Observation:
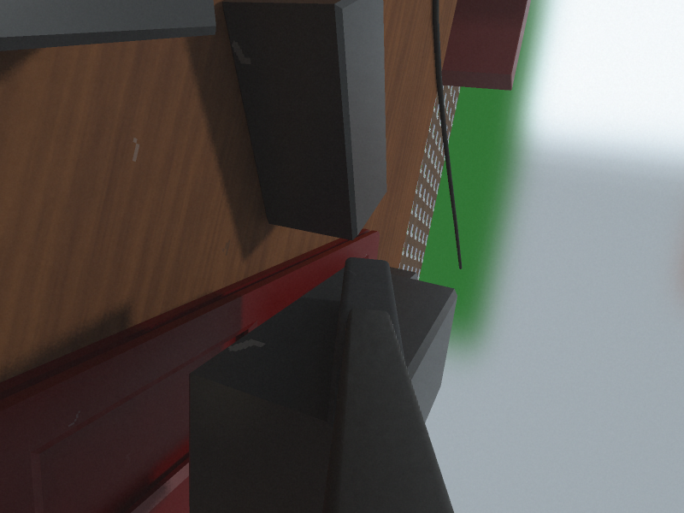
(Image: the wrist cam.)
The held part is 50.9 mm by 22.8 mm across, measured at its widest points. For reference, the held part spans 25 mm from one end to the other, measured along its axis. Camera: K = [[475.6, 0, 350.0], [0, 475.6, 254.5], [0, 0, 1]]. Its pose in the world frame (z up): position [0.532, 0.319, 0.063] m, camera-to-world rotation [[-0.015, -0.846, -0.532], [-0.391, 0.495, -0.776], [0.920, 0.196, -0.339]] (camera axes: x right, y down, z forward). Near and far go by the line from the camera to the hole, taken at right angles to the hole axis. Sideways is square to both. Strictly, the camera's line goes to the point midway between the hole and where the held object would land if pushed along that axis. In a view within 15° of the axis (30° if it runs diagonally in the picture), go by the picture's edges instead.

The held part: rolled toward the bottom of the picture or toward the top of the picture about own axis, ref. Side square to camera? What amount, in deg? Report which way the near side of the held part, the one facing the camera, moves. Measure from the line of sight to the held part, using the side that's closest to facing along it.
33.9 degrees down
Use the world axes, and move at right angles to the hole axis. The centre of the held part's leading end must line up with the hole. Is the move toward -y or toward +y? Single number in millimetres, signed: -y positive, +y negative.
-10
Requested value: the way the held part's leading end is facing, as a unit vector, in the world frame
[0.01, 0.00, -1.00]
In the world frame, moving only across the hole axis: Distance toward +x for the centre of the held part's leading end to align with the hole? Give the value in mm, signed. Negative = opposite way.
-17
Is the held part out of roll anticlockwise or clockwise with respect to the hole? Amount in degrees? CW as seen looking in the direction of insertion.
2.6 degrees anticlockwise
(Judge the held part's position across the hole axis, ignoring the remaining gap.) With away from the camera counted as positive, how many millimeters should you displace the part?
9 mm
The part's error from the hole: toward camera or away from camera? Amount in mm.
Toward camera, 9 mm.
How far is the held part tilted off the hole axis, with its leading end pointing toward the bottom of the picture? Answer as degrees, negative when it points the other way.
-0.3
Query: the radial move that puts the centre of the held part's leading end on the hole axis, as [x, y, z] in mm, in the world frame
[-17.5, 9.8, 0.0]
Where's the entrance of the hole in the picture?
(174, 430)
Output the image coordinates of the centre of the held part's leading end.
(282, 360)
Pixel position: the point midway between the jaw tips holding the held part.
(356, 361)
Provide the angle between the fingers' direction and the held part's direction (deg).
69.3
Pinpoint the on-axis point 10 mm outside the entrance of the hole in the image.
(216, 447)
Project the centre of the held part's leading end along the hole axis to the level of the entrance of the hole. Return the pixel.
(190, 331)
